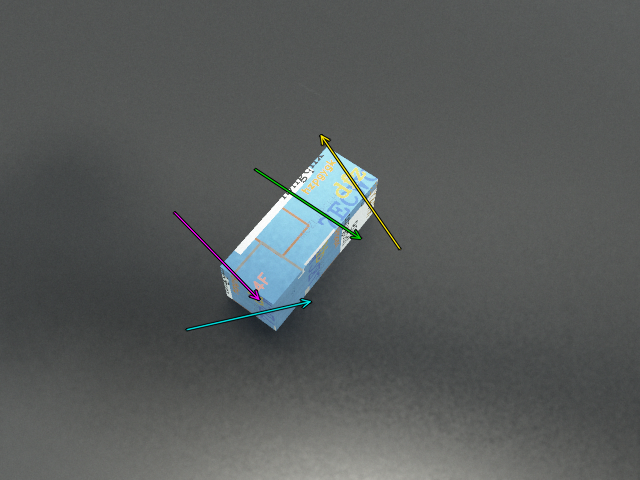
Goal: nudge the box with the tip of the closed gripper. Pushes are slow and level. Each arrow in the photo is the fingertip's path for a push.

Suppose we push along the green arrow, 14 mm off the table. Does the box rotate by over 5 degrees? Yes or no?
Yes
